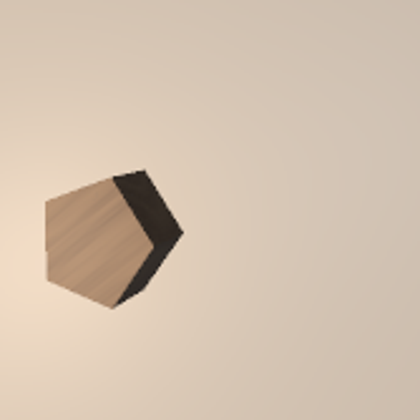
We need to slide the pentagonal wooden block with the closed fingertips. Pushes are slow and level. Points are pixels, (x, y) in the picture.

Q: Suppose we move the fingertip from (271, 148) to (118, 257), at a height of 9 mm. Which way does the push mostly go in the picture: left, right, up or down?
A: left

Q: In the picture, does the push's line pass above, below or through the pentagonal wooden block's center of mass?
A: Below it

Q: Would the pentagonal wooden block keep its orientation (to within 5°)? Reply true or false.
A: false
